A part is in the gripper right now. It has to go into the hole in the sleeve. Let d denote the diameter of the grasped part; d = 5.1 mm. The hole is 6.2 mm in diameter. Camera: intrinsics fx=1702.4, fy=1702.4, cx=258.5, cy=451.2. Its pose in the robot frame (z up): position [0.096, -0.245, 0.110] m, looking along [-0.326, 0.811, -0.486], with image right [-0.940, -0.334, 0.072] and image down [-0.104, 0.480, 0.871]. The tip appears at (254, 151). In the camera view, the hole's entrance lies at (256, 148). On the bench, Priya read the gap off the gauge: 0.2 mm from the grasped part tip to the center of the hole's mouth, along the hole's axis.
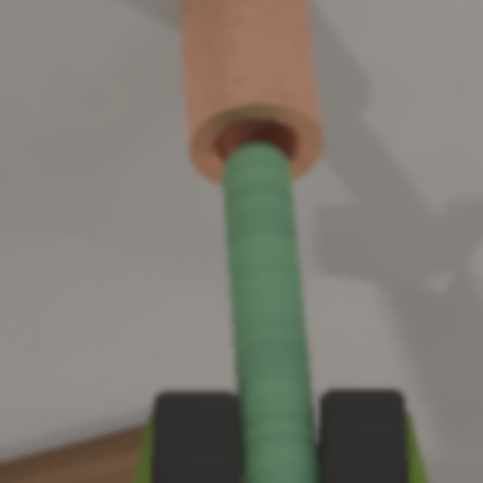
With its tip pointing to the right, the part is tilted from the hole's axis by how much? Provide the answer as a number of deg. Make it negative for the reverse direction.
0
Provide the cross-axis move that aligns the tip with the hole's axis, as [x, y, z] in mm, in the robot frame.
[-0.1, -0.2, 0.0]
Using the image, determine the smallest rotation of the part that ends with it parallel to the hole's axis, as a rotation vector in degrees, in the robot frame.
[-2, -1, 0]
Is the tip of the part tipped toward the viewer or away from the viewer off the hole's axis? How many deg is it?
2° away
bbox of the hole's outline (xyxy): [214, 121, 297, 174]
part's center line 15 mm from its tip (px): (268, 315)
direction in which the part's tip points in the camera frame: [-0.06, -0.85, 0.52]
